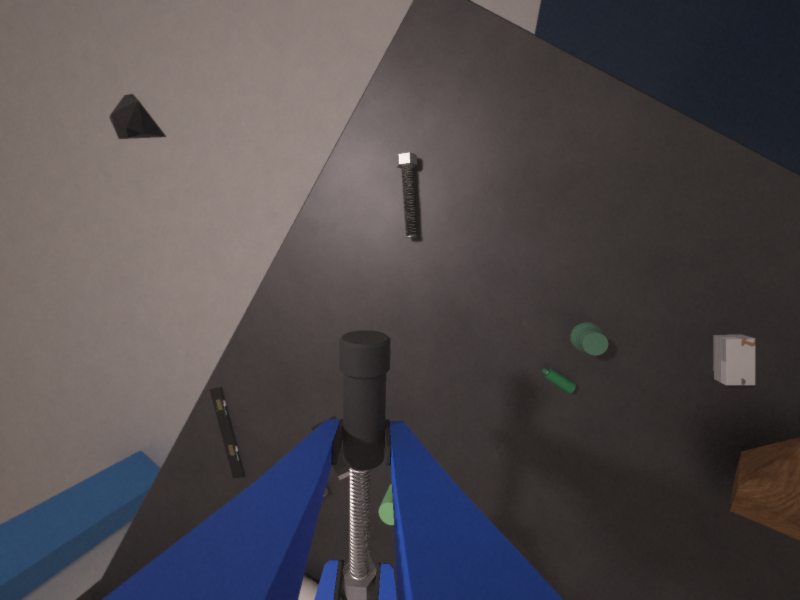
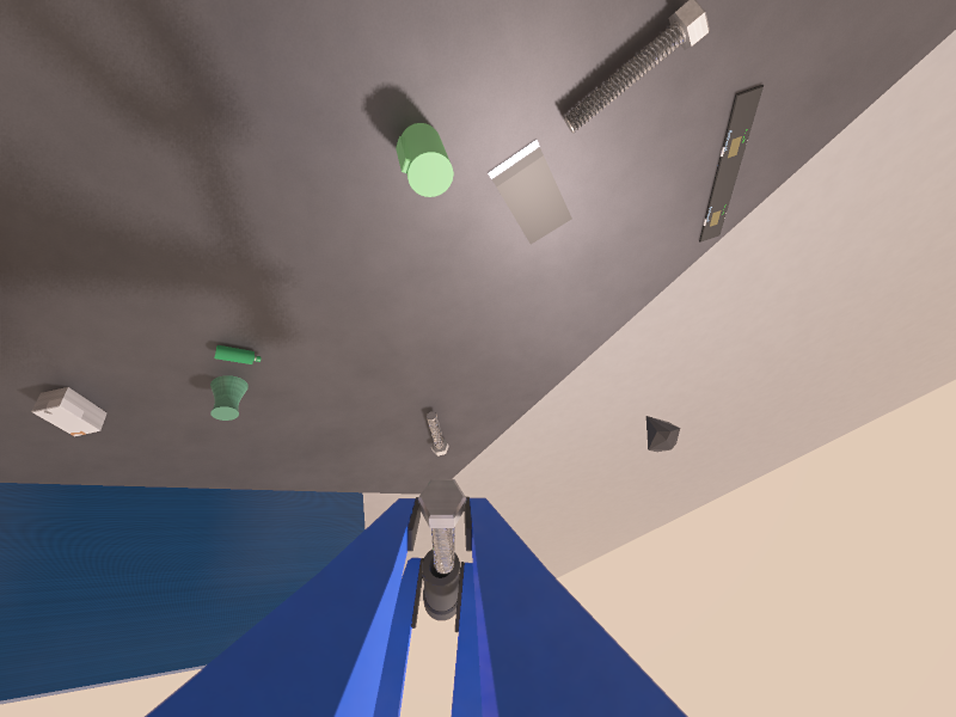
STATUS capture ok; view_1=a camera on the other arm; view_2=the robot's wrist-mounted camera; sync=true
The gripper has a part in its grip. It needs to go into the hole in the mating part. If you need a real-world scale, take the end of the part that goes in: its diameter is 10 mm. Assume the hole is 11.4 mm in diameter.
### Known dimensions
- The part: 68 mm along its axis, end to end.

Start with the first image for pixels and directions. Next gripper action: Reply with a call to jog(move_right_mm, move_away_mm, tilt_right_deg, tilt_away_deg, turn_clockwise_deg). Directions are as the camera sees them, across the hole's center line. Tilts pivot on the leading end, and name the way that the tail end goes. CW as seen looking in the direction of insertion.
jog(1.7, -0.1, 0, 0, 0)
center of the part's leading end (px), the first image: (360, 464)
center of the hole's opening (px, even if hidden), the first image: (363, 457)
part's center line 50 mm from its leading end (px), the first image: (359, 555)
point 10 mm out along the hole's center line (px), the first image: (363, 476)
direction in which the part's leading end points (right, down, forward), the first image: [0.03, -0.98, -0.20]
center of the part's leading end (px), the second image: (444, 563)
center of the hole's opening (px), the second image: (440, 565)
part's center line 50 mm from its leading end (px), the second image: (442, 518)
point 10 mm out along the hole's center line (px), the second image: (440, 558)
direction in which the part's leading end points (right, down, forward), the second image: [-0.05, 0.70, 0.71]
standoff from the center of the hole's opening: 3.9 mm
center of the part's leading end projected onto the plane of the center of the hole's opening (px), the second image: (444, 566)
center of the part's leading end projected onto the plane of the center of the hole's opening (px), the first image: (360, 457)
